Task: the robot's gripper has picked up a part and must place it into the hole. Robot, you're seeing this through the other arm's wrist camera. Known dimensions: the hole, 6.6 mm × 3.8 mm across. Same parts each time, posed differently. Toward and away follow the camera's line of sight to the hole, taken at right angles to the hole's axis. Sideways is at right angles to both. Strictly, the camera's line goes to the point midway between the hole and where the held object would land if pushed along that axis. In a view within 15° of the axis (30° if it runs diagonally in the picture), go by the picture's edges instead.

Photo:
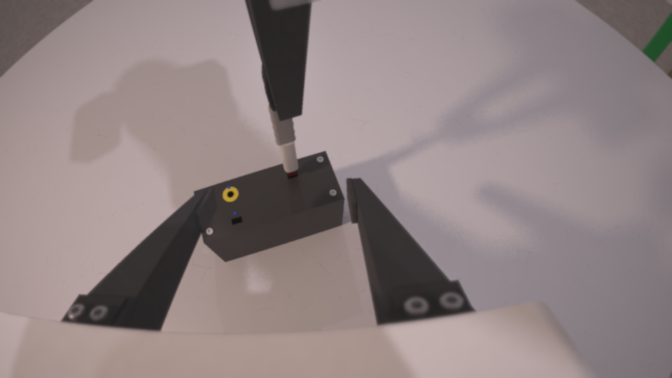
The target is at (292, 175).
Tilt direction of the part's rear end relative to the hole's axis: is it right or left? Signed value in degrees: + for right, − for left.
0
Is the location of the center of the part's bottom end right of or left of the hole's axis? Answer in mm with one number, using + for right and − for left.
0.0
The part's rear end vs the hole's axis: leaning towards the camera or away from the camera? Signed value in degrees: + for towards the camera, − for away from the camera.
0

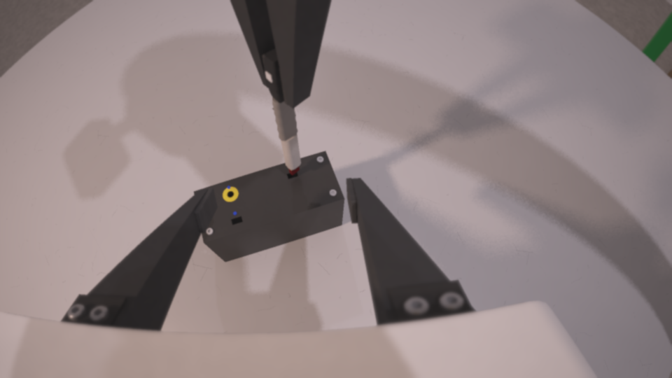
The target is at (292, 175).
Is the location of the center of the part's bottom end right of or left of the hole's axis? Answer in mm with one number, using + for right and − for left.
1.6
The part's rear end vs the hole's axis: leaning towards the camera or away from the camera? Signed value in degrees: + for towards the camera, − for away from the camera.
-3

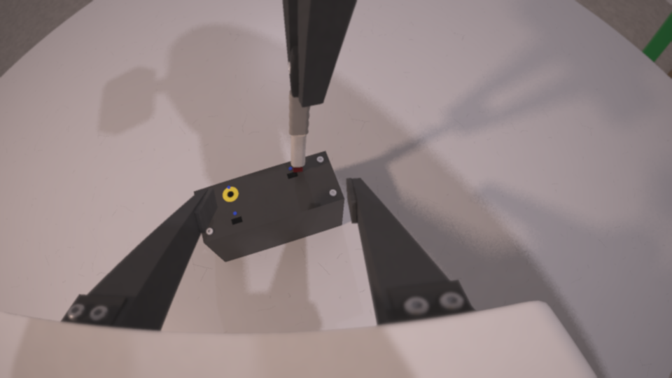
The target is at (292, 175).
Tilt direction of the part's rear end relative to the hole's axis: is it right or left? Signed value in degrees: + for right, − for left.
6
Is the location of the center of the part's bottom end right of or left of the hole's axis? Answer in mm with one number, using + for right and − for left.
3.6
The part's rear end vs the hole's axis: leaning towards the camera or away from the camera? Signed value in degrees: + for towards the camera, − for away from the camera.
-4

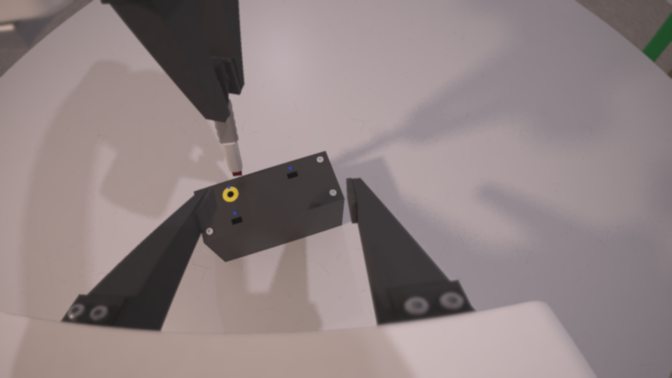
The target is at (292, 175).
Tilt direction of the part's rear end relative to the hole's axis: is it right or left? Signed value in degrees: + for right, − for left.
6
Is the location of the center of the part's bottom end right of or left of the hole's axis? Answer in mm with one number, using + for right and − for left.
-31.9

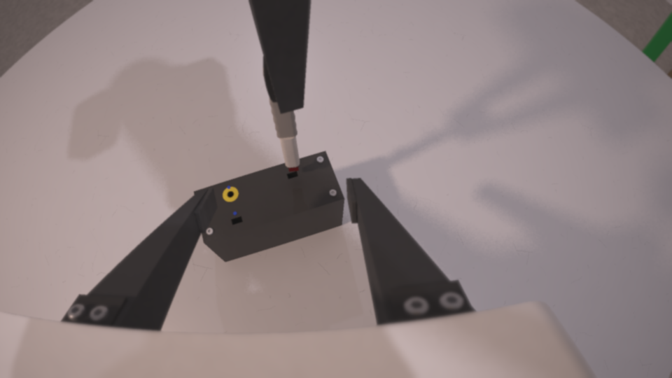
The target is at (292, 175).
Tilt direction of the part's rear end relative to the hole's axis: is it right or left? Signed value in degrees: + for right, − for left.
0
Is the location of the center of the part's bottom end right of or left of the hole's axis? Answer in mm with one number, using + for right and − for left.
1.4
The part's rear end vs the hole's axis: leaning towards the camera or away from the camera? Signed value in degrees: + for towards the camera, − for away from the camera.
0

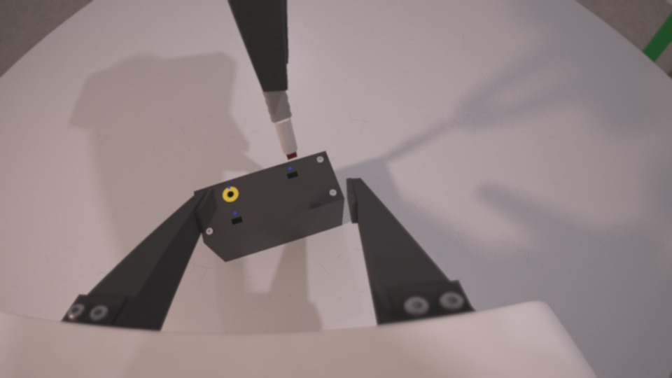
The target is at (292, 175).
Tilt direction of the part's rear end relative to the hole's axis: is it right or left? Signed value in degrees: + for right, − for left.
-3
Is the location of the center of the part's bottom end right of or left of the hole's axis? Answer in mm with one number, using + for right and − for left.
1.7
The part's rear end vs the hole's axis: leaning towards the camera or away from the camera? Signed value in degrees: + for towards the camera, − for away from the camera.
-1

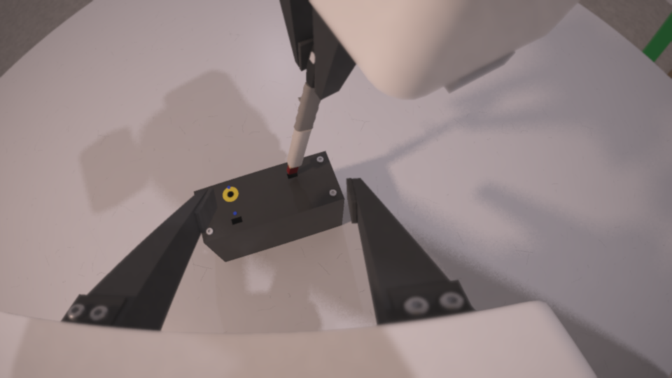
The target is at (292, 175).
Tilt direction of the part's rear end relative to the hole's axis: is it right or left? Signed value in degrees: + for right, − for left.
16
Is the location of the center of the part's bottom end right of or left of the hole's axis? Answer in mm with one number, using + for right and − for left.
0.0
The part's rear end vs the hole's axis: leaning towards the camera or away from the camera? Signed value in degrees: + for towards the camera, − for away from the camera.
-9

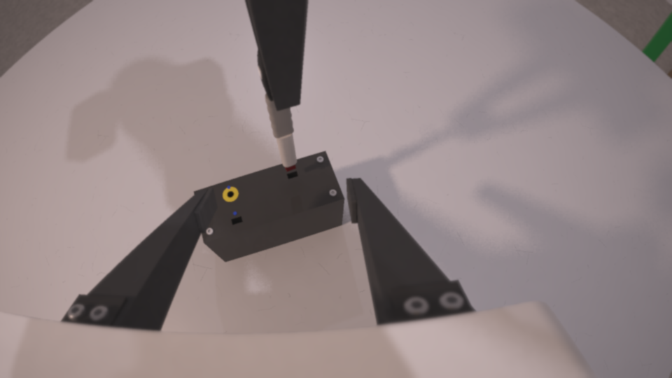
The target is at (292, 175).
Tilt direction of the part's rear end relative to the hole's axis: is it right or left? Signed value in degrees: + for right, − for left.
0
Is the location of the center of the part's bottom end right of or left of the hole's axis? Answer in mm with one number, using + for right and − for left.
-0.4
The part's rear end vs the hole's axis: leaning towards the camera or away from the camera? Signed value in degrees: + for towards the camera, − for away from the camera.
0
